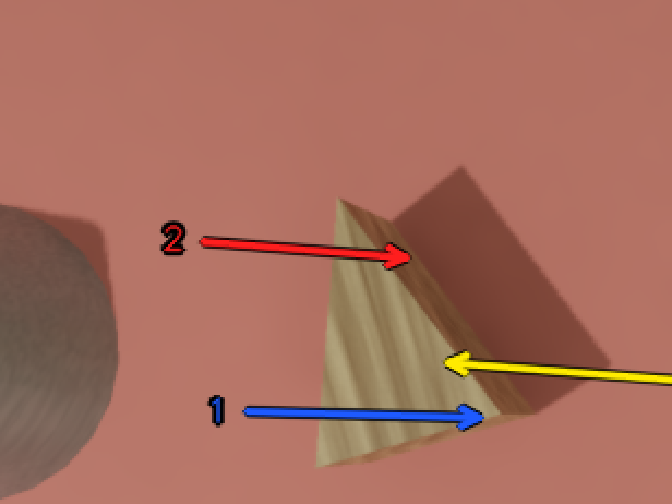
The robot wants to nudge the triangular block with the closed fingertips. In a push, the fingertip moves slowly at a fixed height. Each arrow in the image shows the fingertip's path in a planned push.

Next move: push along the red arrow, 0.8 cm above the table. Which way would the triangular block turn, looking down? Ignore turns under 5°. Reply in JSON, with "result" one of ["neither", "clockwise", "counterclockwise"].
{"result": "clockwise"}
